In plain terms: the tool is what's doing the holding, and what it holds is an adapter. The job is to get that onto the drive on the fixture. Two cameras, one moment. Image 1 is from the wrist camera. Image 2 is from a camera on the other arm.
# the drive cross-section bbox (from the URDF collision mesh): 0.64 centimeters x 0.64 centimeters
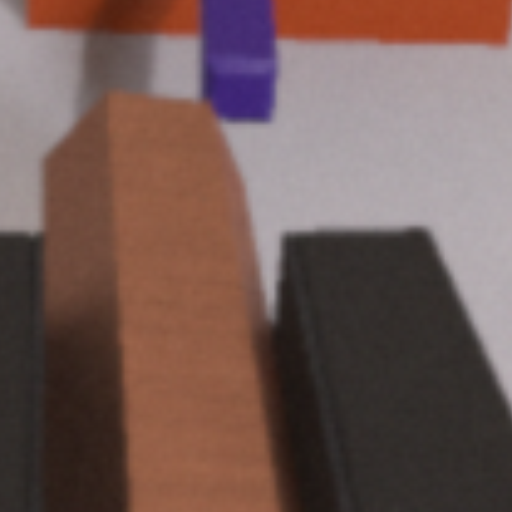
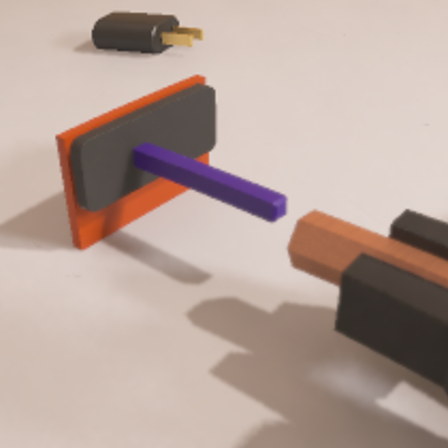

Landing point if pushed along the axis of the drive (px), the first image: x=147, y=90
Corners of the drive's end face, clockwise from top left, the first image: x=209, y=67, x=272, y=70, x=267, y=123, x=205, y=121
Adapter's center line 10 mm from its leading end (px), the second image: x=336, y=251
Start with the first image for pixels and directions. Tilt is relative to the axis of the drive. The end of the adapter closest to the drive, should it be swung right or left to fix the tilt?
It should be swung right.
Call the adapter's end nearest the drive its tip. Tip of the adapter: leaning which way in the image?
Left
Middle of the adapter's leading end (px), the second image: x=302, y=237
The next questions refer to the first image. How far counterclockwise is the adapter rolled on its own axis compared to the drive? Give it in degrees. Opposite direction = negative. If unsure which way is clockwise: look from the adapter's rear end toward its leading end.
-7.2
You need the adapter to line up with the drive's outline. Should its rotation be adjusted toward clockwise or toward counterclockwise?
It should be adjusted toward counterclockwise.
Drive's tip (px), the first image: x=238, y=96
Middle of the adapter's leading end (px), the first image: x=143, y=168
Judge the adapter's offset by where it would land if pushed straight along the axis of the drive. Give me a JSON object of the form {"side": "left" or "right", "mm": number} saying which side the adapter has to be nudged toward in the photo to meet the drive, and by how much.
{"side": "right", "mm": 7.6}
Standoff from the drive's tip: 12.2 mm
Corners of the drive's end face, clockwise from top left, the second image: x=276, y=205, x=287, y=198, x=287, y=215, x=275, y=222
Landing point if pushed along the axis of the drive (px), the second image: x=264, y=221
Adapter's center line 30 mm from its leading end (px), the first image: x=167, y=433
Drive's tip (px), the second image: x=281, y=210
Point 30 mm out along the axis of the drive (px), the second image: x=378, y=252
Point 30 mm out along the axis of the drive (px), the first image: x=248, y=318
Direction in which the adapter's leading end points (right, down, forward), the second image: [-0.77, -0.43, 0.47]
